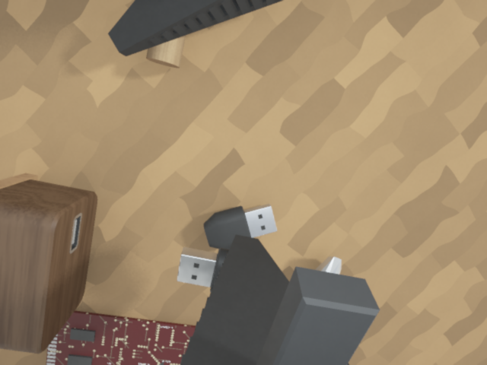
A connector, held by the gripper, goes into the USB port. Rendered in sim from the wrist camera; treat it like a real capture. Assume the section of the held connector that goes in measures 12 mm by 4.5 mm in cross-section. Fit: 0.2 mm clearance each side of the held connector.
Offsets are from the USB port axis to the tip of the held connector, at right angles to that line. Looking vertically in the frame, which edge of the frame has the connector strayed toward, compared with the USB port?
The bottom edge
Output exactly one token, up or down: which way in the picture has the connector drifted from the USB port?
down
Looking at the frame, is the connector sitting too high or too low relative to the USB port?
Too low
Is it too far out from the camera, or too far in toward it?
Too far in toward the camera, 14 mm.
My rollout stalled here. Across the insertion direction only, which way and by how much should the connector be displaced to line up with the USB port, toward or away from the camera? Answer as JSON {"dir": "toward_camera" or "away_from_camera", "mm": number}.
{"dir": "away_from_camera", "mm": 14}
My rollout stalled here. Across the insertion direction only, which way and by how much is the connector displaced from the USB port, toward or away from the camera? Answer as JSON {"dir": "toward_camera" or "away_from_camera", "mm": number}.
{"dir": "toward_camera", "mm": 14}
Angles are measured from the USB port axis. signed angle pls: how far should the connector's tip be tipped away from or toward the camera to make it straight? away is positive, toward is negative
-3°
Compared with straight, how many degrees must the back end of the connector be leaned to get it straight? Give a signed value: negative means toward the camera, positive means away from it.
+3°
